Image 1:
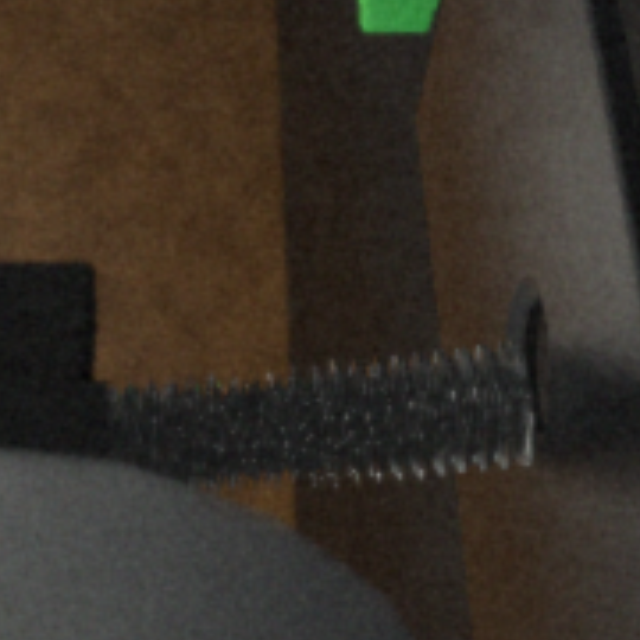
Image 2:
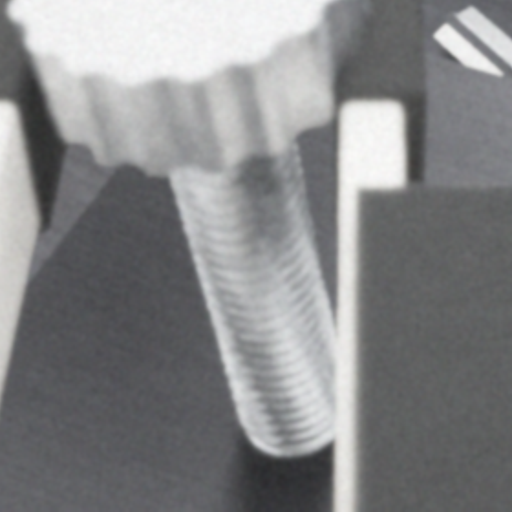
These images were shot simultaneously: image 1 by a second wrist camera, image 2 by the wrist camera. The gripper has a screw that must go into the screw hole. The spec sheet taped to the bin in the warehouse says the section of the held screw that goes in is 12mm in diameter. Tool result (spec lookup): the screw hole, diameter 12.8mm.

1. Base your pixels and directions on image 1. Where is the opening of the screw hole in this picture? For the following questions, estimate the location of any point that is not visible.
[526, 366]
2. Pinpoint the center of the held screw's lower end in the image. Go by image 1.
[523, 403]
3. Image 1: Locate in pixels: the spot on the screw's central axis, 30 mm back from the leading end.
[198, 437]
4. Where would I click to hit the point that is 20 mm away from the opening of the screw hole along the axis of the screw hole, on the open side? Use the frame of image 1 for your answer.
[311, 369]
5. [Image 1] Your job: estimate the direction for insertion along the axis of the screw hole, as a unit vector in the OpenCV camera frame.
[1.00, -0.01, -0.01]
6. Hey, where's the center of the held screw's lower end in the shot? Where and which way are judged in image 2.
[295, 411]
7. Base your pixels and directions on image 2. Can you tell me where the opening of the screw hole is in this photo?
[309, 387]
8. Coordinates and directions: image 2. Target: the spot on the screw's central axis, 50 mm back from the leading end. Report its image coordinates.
[213, 81]
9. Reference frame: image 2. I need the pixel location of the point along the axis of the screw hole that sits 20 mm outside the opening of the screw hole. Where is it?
[305, 270]
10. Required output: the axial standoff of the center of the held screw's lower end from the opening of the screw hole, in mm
0.8 mm
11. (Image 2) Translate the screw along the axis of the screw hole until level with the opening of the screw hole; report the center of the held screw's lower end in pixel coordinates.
[296, 415]
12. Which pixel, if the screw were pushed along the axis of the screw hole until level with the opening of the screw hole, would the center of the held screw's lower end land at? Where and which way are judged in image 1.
[532, 403]
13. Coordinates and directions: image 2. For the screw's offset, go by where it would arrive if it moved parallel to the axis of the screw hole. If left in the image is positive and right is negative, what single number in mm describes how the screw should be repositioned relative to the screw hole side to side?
-1.7 mm
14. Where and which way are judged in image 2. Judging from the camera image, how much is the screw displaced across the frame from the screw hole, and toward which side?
1.7 mm toward the left
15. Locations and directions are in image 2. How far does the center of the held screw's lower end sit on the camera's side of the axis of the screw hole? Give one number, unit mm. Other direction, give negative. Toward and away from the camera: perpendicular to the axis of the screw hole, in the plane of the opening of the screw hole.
3.5
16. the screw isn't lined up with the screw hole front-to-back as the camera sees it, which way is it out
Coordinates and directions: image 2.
forward, toward the camera
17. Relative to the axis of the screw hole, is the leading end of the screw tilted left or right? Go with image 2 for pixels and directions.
right
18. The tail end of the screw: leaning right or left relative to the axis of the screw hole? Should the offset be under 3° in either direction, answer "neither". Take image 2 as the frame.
left
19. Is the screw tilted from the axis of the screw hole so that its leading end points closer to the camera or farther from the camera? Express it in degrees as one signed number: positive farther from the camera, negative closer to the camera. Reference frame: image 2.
0
